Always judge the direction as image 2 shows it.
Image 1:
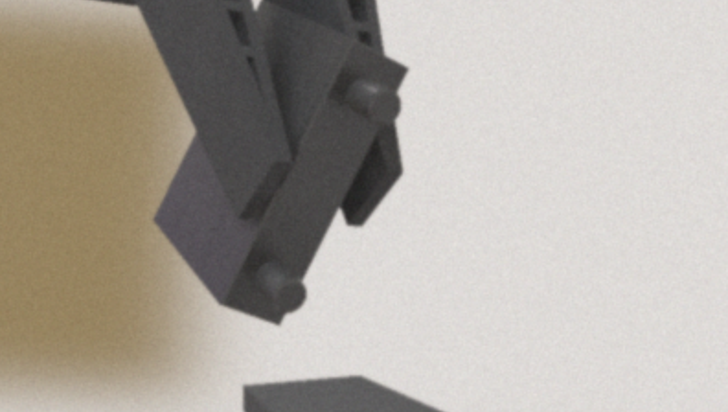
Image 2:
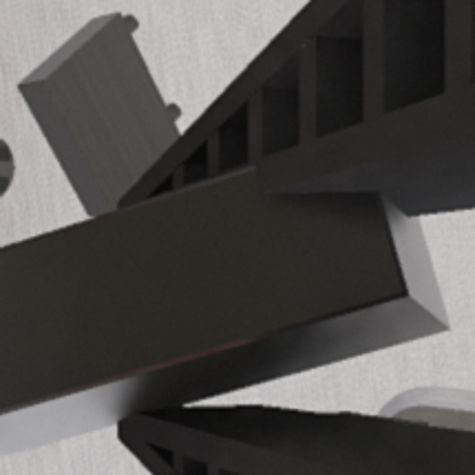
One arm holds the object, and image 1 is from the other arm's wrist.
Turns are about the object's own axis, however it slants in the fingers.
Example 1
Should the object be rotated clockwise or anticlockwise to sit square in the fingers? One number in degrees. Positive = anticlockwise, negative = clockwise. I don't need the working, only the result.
-16
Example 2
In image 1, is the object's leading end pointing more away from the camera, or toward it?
toward
